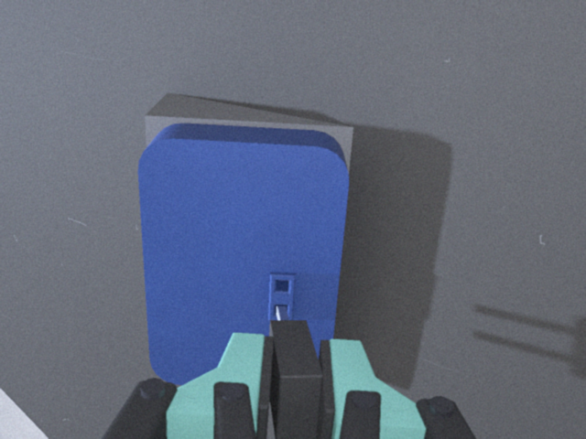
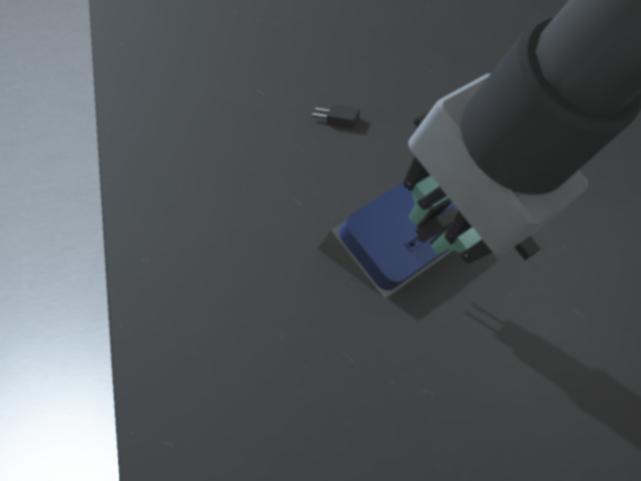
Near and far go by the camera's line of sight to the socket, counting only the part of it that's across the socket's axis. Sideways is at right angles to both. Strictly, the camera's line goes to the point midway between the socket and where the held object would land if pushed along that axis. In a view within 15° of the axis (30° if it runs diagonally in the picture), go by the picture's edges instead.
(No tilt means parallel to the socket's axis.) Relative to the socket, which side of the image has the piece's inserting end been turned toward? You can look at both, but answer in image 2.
Left
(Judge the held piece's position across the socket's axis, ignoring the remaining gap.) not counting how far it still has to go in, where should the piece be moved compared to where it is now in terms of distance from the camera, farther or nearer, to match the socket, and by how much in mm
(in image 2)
farther, 3 mm
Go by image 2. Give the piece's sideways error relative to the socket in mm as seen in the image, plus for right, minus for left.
-1 mm
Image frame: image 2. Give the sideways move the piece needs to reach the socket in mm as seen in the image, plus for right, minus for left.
+1 mm
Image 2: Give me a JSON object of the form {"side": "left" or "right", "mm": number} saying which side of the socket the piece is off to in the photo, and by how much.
{"side": "left", "mm": 1}
